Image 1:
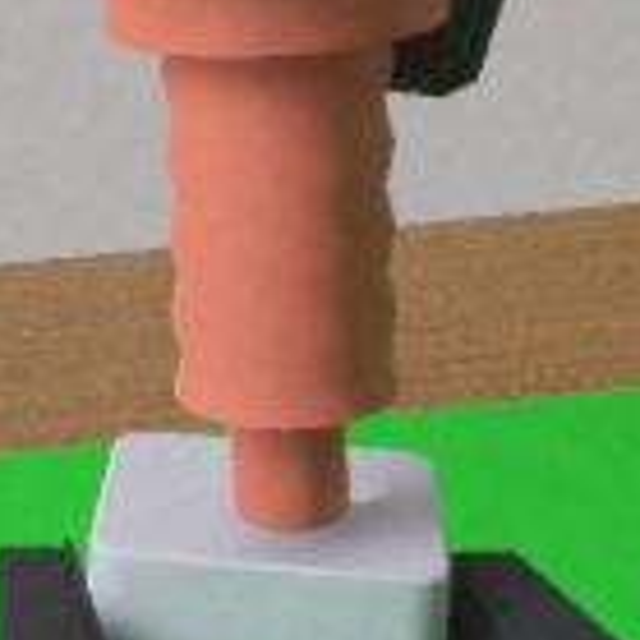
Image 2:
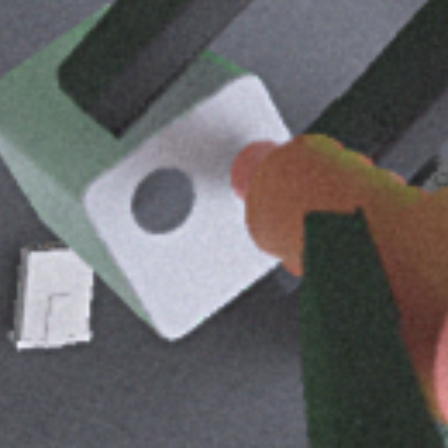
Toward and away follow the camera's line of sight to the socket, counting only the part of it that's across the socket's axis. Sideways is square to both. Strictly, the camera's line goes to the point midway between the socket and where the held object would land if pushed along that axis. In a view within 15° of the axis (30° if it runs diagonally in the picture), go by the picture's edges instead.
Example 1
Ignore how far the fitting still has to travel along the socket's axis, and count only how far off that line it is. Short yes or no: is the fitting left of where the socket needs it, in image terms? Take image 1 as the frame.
Yes

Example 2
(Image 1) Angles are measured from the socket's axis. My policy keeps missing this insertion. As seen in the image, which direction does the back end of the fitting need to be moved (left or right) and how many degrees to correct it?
Right, 5 degrees

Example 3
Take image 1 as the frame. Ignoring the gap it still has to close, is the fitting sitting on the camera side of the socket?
Yes

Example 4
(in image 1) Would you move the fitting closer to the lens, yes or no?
No

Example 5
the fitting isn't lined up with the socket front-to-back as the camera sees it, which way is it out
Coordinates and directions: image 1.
forward, toward the camera

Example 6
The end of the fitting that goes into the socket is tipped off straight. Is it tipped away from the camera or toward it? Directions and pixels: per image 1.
away
